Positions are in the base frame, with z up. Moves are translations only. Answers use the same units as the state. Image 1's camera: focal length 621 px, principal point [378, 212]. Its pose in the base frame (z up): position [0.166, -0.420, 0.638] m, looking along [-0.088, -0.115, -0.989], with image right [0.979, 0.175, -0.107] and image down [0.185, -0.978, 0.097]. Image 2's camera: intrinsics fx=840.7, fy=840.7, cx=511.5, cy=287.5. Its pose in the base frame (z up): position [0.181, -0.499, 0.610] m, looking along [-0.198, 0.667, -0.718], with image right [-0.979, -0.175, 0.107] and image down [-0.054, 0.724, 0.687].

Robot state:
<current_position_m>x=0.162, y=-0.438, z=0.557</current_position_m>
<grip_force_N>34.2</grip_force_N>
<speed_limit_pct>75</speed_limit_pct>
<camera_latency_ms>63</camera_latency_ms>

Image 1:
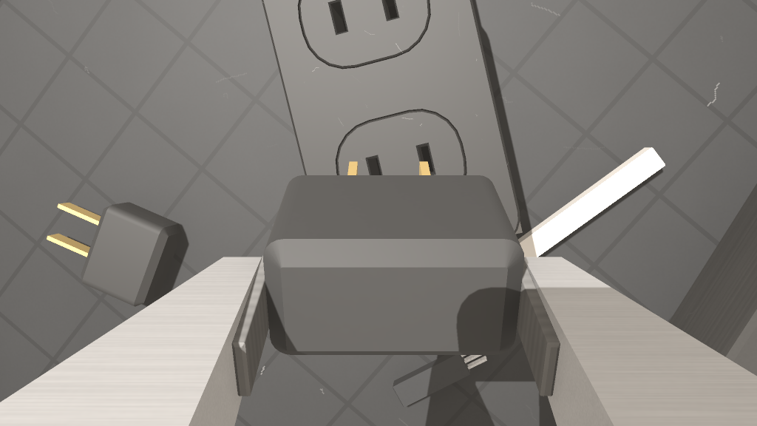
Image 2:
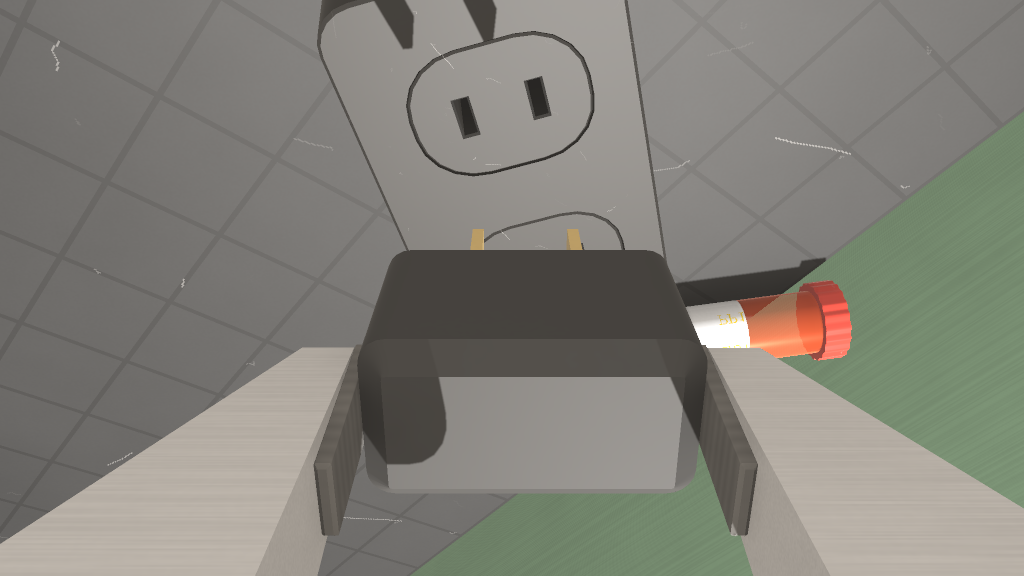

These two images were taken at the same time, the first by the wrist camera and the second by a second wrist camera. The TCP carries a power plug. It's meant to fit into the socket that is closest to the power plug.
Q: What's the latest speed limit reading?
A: 75%
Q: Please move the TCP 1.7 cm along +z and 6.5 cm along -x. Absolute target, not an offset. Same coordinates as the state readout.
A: x=0.097, y=-0.438, z=0.574
